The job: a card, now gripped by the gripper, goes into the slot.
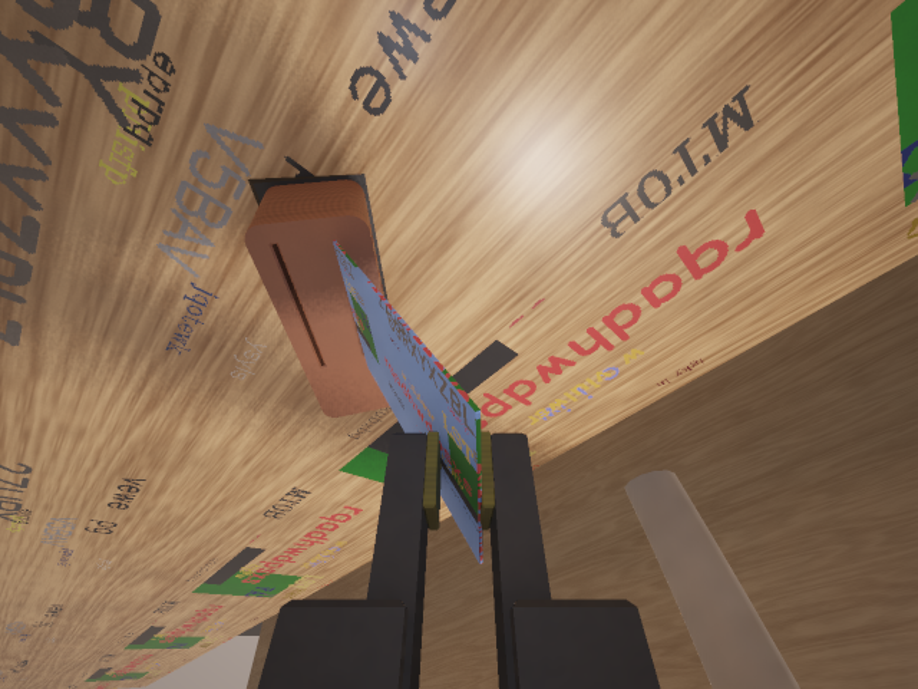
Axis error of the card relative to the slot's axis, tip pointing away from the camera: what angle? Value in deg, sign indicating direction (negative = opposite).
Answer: 10

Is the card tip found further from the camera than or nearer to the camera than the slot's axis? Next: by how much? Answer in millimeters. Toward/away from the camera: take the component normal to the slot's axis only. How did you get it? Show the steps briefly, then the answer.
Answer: Tip at (353, 311), slot at (302, 314)
Gap along the axis ≈ 2.8 mm
Pushed straight in, it lands at (353, 307)
Its miss has a component of 11.5 px nearer to the camera
Scale that way ≈ 2.2 px/mm
Offset = 11.5 / 2.2 = 5.2 mm
So: Nearer, 5.2 mm

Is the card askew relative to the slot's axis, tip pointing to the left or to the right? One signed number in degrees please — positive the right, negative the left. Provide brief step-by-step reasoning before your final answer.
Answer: Tip at (353, 311)
50 mm back along its center line: (406, 393)
If it were straight, that would be at (358, 421)
The difference has a component of 44.8 px to the right
At about 3.81 px/mm, that's 44.8 / 3.81 = 11.8 mm
Its back end leans asin(11.8 / 50) = 14° that way, so its tip points to the left
So: -14

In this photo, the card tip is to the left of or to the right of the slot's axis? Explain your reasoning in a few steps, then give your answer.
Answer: Tip at (353, 311), slot at (302, 314)
Gap along the axis ≈ 2.8 mm
Pushed straight in, it lands at (353, 307)
Its miss has a component of 50.8 px to the right
Scale that way ≈ 2.89 px/mm
Offset = 50.8 / 2.89 = 17.6 mm
So: Right

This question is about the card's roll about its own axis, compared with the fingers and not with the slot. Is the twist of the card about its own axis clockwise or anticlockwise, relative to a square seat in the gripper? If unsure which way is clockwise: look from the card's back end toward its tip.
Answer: Anticlockwise

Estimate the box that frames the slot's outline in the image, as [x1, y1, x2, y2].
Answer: [272, 247, 324, 365]

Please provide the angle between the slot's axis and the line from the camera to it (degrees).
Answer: 37°

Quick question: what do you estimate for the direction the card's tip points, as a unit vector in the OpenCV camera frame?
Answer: [-0.50, -0.50, 0.70]

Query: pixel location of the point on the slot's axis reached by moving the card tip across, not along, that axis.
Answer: (301, 319)
